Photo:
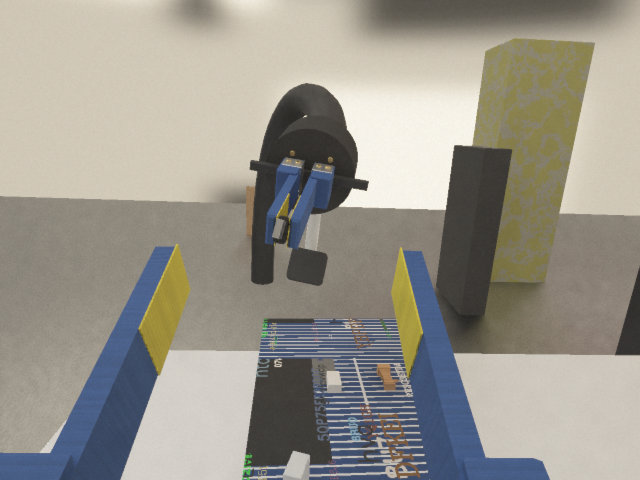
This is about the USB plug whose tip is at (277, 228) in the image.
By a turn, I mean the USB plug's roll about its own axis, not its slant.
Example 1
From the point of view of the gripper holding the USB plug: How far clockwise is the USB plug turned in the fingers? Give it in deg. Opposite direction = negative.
-5
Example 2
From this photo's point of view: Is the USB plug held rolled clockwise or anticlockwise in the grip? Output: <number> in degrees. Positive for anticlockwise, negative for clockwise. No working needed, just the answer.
-5
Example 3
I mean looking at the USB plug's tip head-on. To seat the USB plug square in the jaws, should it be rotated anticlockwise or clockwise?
Anticlockwise
